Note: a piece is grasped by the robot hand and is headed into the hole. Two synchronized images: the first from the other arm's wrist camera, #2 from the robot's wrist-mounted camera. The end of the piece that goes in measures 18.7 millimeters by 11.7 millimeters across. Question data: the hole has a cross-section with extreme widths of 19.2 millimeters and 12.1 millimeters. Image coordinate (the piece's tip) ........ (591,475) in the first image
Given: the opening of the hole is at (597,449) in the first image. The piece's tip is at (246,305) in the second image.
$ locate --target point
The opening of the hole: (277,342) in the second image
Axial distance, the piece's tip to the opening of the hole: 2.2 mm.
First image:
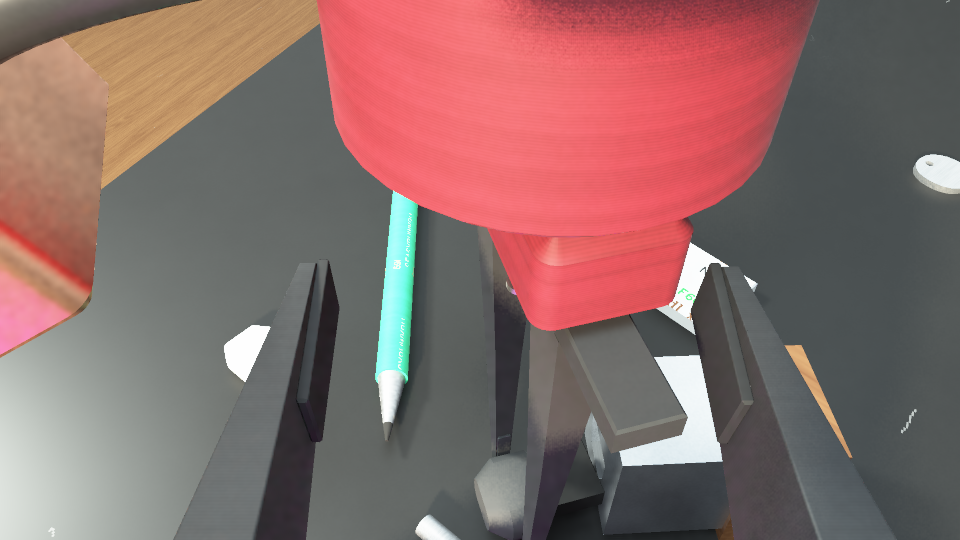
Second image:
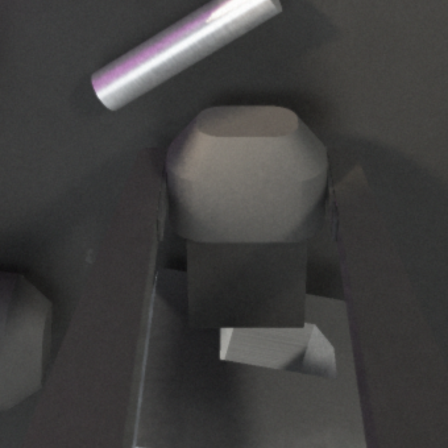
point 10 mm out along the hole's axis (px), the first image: (564,450)
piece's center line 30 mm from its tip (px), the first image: (498,499)
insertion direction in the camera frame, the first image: [1.00, -0.03, 0.06]
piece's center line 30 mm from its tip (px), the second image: (246,150)
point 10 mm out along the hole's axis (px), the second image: (292,295)
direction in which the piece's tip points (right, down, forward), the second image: [0.00, 0.91, 0.41]
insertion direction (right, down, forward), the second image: [-0.22, 0.89, 0.41]
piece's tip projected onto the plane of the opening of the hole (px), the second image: (243,315)
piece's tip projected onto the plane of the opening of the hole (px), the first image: (598,474)

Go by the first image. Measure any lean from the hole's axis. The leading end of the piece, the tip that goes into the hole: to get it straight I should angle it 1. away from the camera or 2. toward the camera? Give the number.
2

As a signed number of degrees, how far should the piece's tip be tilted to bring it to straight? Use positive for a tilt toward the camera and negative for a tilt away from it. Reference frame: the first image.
+6°

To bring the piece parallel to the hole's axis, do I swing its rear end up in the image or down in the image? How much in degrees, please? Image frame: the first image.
up, 11°

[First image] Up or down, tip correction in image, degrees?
Down 11°

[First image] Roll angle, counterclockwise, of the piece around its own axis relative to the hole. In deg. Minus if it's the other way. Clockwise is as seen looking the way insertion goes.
0
